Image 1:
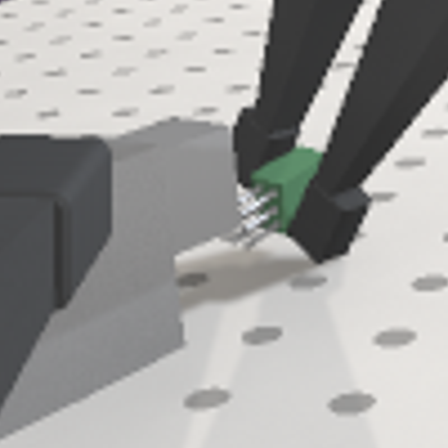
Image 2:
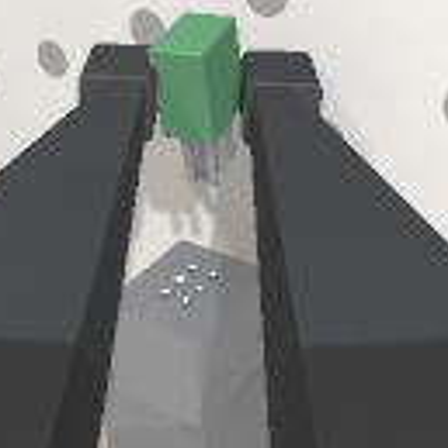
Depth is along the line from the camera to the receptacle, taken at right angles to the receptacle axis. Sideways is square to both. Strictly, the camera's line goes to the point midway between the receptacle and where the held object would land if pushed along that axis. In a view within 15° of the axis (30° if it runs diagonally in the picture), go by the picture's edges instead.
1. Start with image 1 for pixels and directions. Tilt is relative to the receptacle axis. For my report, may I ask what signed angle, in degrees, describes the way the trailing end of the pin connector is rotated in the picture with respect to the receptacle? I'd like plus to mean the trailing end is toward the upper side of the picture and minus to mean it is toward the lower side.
+8°
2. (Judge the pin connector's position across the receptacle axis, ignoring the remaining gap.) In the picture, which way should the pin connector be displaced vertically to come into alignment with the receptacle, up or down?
Up
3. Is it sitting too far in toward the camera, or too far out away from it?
Too far out away from it
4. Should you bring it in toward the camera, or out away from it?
In toward the camera
